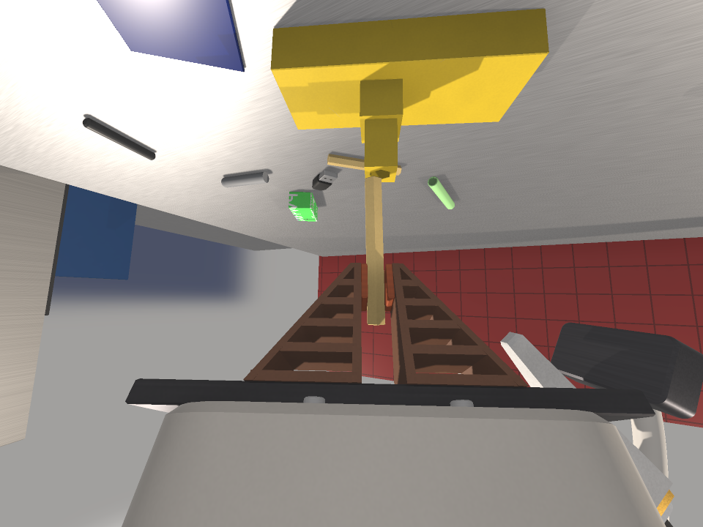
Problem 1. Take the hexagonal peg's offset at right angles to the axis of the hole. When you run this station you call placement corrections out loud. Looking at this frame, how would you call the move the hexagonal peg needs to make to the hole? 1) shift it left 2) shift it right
2
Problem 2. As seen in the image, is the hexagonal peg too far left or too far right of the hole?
Too far left
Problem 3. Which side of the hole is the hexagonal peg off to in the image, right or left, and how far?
Left, 3.1 mm
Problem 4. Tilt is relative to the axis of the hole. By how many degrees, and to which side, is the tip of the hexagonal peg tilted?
2° to the left
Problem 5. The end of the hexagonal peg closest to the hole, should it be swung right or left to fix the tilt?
It should be swung right.
